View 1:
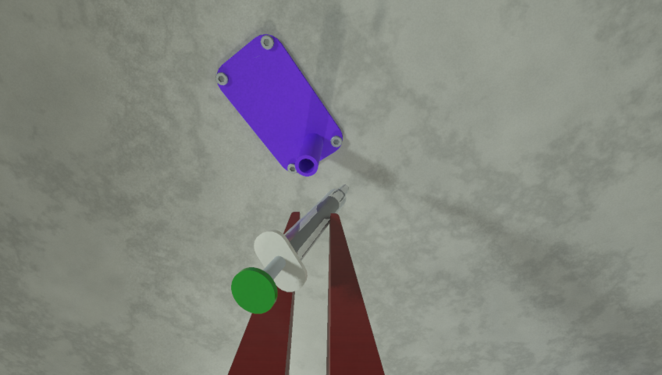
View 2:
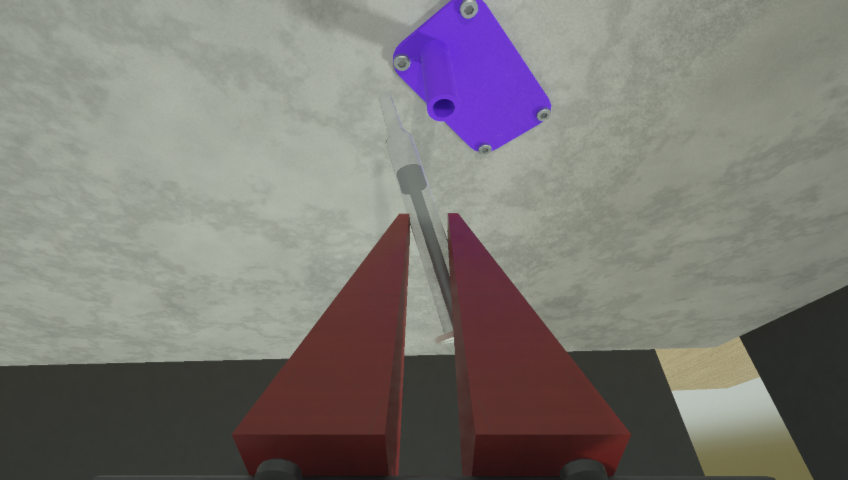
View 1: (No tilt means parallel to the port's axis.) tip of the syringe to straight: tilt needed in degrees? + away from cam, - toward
-12.2°

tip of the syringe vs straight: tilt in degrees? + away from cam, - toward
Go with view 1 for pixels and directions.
+12.2°

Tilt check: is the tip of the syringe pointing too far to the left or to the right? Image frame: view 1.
right

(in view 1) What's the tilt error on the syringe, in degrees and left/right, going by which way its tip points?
13.5° right

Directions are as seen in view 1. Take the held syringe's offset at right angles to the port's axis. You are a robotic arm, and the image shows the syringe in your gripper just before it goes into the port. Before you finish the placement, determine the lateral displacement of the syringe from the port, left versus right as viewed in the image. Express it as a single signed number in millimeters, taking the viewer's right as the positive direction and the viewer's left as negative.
+21.3 mm

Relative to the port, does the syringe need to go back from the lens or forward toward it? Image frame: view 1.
Forward toward the lens, 7.3 mm.

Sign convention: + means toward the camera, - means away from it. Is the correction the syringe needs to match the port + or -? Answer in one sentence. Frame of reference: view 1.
The correction is +.

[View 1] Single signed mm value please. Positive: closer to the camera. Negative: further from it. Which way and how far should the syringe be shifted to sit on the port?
7.3
